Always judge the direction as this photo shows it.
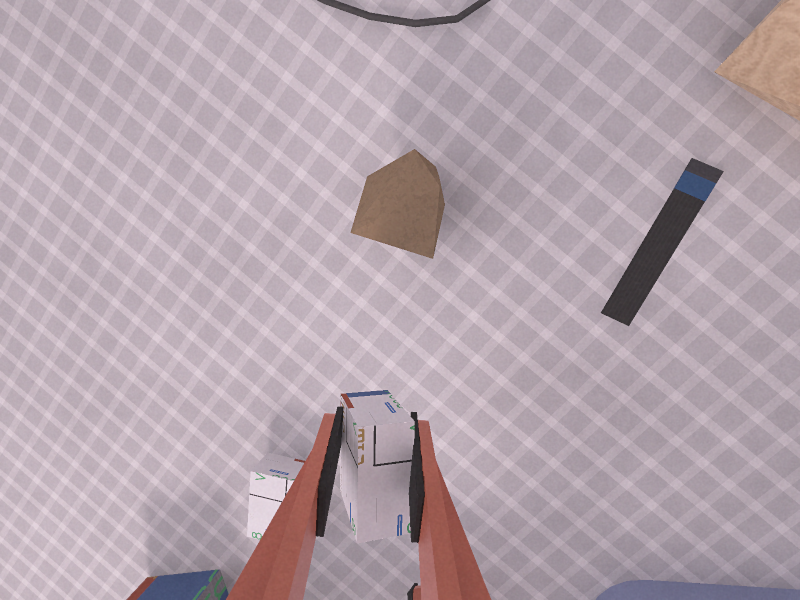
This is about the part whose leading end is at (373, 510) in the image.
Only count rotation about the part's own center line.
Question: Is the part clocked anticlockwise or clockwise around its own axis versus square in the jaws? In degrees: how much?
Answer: Anticlockwise, 16°
